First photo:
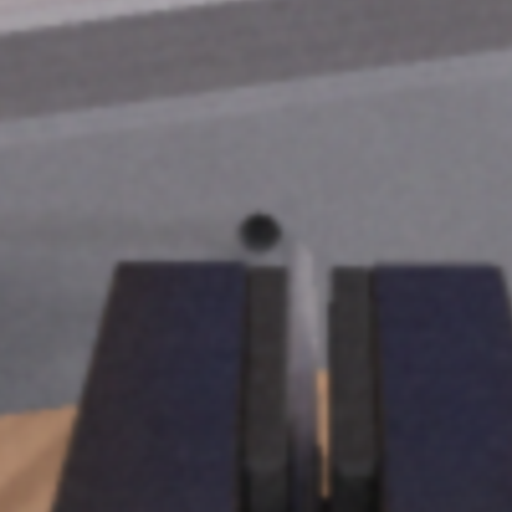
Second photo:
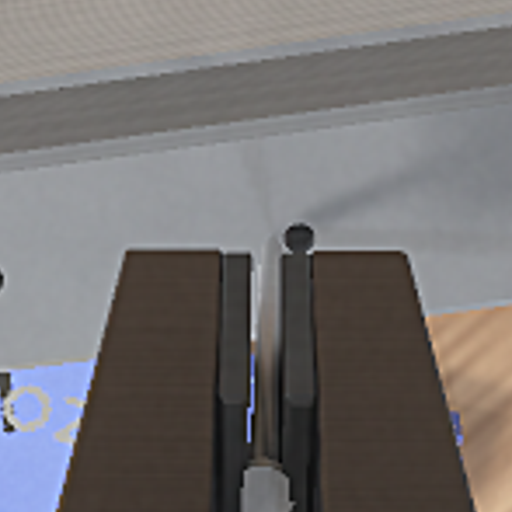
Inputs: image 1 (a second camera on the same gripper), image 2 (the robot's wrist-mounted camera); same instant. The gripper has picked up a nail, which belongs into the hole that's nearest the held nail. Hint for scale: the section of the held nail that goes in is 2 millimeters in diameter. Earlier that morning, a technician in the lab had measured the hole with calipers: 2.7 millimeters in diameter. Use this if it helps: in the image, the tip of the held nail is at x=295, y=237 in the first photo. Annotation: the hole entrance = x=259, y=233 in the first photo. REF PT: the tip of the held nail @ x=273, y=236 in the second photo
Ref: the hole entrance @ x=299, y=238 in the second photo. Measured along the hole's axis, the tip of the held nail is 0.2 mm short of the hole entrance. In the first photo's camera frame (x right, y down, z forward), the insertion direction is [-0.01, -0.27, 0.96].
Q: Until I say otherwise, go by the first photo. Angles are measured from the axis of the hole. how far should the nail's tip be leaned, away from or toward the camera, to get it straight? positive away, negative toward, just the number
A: +2°
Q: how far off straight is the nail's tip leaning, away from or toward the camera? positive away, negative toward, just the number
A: -2°
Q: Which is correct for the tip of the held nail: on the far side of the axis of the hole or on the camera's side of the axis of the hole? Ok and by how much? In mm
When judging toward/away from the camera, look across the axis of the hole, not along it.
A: Far side, 0.2 mm
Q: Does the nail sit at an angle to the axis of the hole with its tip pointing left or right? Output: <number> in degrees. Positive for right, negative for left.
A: -1
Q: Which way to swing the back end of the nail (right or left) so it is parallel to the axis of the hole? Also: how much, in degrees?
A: Left, 1°
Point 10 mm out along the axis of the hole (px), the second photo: x=300, y=292
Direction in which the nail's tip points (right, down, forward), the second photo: [0.02, -0.20, 0.98]
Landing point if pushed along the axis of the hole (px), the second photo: x=273, y=235
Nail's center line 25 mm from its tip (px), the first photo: x=304, y=467
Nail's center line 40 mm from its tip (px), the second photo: x=262, y=482
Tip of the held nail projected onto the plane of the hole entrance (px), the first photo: x=295, y=236
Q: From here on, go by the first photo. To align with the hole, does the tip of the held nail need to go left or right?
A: Left
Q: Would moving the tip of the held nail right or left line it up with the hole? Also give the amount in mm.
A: Left, 2.2 mm
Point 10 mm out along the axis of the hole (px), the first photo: x=258, y=313
